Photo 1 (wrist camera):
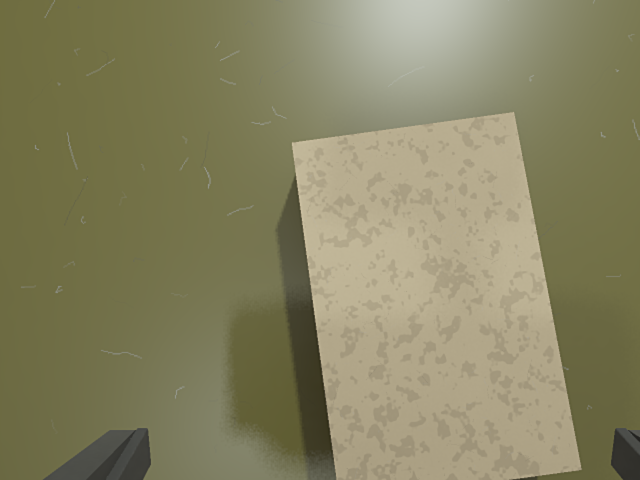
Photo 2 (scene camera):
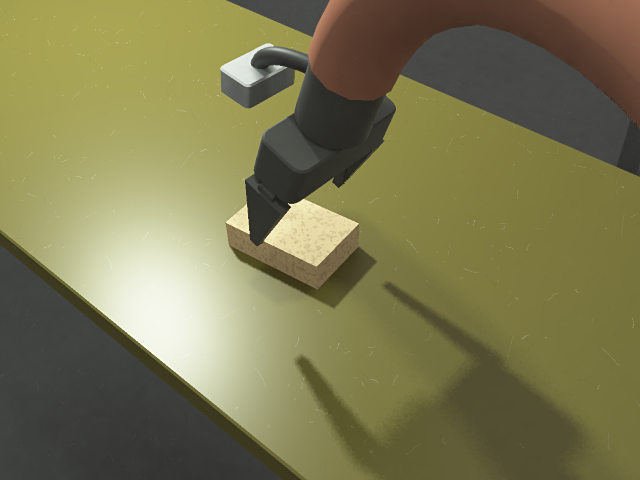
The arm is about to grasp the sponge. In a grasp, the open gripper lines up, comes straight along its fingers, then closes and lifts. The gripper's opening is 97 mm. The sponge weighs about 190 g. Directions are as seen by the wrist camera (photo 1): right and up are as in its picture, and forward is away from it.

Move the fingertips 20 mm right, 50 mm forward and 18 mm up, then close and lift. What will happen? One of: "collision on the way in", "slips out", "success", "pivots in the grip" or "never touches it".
success

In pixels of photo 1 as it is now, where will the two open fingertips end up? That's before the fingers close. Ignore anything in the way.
(266, 324) and (587, 323)
